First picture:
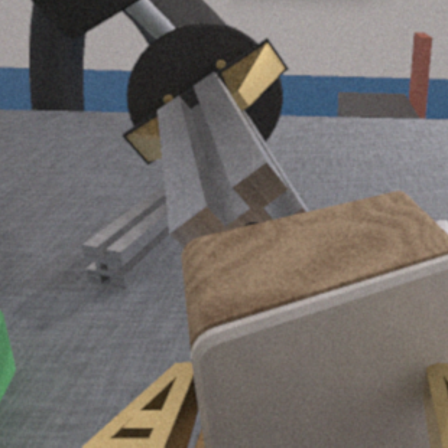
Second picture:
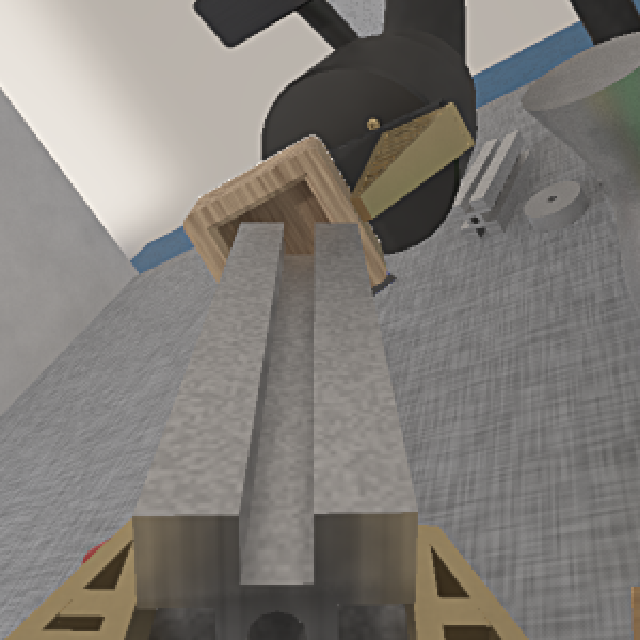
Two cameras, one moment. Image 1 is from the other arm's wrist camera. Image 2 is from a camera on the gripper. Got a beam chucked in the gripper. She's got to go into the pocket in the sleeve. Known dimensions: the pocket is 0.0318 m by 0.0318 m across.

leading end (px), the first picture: (251, 232)
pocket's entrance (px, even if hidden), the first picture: (309, 306)
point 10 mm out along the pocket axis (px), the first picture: (296, 276)
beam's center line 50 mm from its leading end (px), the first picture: (222, 157)
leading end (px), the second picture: (299, 278)
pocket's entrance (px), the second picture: (286, 249)
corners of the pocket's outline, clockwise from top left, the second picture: (215, 230), (305, 180), (355, 267), (267, 315)
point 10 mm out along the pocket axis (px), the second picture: (283, 261)
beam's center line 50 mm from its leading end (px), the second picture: (292, 386)
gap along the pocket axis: 31.1 mm
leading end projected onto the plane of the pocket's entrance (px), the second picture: (303, 238)
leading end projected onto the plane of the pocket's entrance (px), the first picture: (280, 314)

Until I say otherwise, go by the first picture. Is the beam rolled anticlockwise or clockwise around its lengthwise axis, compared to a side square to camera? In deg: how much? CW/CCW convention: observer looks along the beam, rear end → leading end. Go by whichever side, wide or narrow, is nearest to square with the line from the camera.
clockwise, 16.6°

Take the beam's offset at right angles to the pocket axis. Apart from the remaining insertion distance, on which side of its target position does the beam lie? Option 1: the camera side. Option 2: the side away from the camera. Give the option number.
1

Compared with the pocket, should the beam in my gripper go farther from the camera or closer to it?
It should go farther from the camera.

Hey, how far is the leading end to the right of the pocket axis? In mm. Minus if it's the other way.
-6.1

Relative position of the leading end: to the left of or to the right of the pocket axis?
left

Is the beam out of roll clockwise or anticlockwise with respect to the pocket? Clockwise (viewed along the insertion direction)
clockwise

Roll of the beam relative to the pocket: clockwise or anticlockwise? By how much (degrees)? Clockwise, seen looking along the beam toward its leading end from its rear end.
clockwise, 29.8°

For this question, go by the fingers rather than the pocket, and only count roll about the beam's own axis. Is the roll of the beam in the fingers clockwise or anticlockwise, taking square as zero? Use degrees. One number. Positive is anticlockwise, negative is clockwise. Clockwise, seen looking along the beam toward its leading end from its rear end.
0.2
